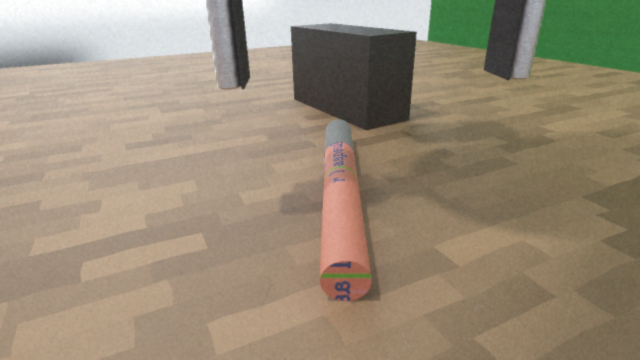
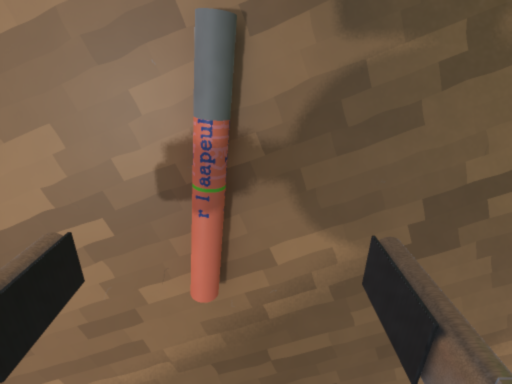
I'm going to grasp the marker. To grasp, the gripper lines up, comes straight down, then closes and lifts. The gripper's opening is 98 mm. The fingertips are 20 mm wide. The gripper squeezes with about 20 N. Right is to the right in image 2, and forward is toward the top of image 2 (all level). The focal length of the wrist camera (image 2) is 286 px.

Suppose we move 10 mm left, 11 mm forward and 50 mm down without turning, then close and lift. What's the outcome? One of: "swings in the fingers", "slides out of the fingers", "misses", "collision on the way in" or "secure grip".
secure grip

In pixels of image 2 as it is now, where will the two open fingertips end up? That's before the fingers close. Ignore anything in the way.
(112, 176) and (313, 179)
